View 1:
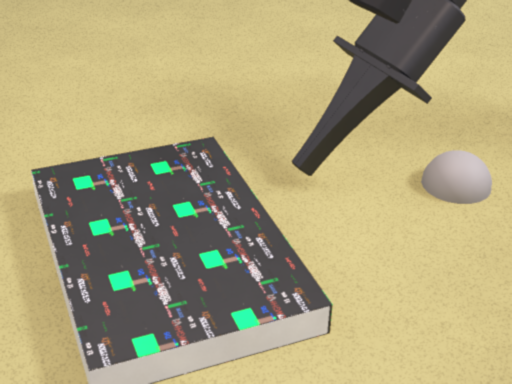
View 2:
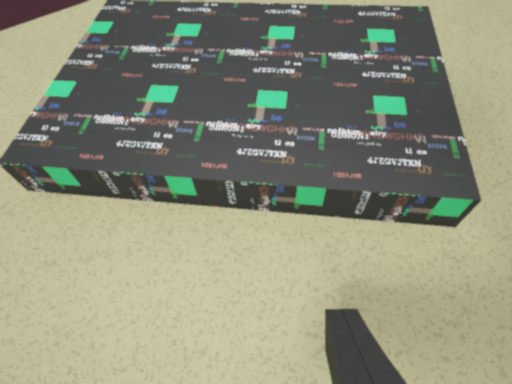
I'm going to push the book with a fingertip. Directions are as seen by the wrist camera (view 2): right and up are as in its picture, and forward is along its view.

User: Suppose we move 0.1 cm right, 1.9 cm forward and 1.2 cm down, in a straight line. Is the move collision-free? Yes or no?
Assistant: No

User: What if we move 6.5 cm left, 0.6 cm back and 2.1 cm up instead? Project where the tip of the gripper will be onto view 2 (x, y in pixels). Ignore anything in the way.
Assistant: (157, 273)

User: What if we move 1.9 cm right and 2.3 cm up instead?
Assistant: (391, 265)

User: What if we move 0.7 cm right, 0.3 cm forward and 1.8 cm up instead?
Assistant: (356, 276)

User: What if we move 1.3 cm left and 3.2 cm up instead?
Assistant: (303, 239)

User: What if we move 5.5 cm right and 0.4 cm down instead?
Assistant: (490, 338)
